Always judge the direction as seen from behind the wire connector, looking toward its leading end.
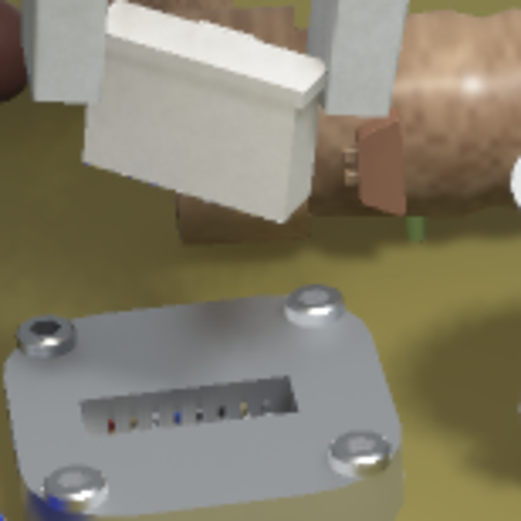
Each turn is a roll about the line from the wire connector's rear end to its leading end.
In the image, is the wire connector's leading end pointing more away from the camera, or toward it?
Away
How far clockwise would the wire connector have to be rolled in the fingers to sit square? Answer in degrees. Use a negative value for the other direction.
-31
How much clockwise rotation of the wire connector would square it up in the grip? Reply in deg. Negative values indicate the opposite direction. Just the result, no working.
-31
